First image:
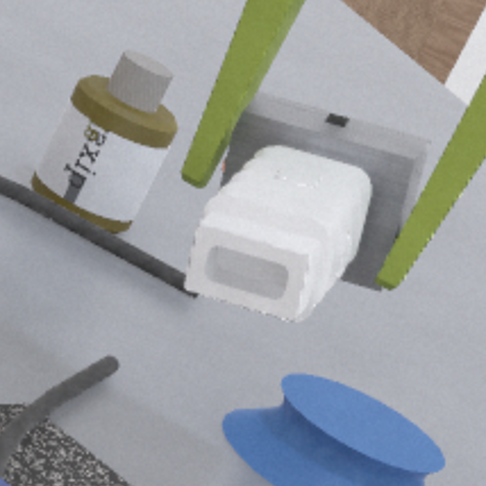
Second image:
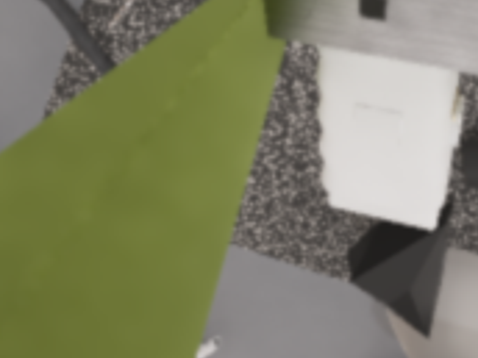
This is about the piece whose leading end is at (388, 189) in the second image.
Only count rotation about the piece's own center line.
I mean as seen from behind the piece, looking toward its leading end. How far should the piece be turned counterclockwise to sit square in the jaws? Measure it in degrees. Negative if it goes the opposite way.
13
